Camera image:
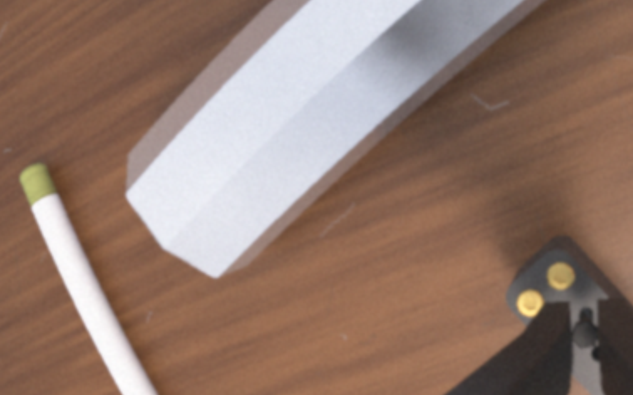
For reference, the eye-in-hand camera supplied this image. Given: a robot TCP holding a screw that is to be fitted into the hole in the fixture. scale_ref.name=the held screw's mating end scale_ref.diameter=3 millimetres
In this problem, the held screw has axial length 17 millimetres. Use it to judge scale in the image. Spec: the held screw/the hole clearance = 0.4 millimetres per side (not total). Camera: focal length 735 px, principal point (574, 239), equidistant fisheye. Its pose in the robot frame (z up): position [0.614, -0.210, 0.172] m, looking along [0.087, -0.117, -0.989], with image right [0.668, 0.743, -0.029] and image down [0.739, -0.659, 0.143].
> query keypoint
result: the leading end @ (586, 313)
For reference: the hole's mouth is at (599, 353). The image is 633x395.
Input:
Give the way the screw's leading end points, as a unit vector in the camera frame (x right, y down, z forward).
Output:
[0.03, -0.14, 0.99]
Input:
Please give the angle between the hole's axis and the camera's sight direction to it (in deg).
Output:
17 degrees
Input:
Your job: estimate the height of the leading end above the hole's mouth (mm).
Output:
6.0 mm
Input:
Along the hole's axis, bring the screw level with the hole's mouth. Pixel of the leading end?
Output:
(586, 306)
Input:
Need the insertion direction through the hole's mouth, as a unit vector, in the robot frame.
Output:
[0.00, 0.00, -1.00]
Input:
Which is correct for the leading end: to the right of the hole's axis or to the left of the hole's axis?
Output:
Left
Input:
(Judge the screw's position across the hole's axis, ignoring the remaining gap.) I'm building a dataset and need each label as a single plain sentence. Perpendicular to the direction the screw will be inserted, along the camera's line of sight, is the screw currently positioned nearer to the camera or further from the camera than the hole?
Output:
It is positioned nearer to the camera.
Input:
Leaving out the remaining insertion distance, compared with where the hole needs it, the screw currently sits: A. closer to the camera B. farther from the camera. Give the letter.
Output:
A
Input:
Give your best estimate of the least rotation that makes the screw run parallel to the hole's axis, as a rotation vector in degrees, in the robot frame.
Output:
[0, 0, 0]
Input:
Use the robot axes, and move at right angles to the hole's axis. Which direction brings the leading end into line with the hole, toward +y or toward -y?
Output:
-y
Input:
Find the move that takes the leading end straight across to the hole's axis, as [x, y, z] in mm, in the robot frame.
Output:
[9.5, -4.8, 0.0]
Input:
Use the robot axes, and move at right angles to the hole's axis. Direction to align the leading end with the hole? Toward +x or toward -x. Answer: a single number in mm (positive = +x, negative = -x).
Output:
9.5
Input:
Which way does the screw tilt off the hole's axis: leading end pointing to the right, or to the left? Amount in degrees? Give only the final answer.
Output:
0 degrees
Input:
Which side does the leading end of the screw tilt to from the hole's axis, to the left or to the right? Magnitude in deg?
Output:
0 degrees
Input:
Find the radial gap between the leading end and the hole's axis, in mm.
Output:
10.6 mm
